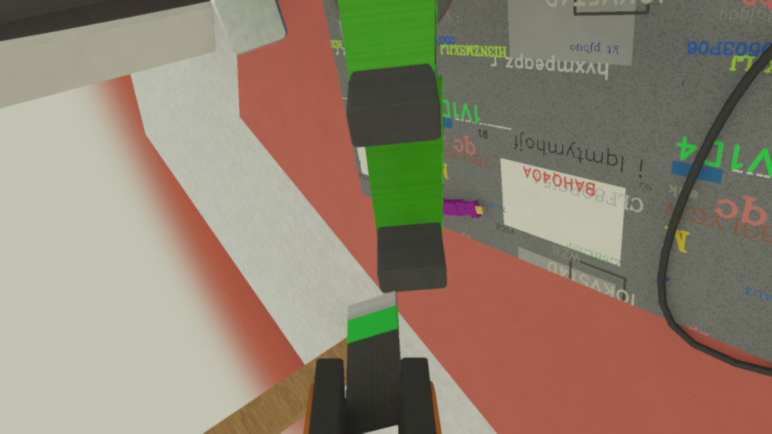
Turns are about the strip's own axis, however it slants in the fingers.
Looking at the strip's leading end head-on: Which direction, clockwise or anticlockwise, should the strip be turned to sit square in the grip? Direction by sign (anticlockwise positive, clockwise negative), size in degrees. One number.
25
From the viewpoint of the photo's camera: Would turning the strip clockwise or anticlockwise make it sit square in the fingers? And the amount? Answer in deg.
25° clockwise
